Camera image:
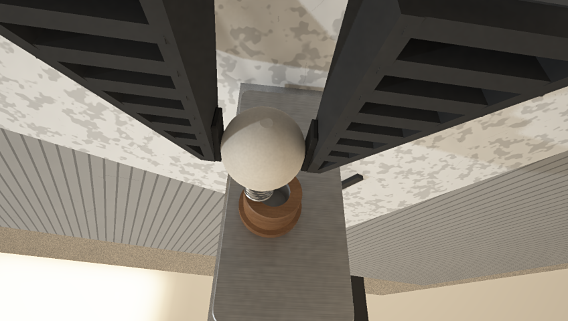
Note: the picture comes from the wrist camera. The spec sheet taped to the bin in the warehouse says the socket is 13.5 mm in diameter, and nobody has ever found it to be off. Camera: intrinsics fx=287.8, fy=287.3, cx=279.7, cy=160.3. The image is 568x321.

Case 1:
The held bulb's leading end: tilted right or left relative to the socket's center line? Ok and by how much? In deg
0.0°
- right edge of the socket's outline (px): [290, 193]

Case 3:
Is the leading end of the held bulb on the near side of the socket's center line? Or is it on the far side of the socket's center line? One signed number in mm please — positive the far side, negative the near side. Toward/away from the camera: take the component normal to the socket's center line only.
-1

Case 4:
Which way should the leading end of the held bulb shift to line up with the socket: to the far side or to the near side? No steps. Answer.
far side
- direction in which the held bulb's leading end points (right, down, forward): [-0.11, 0.52, 0.84]
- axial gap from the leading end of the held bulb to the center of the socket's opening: 2 mm

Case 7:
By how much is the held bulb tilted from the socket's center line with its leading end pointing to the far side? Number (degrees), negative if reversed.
0.0
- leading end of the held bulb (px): [258, 188]
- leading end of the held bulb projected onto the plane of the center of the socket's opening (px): [258, 190]
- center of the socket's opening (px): [273, 190]
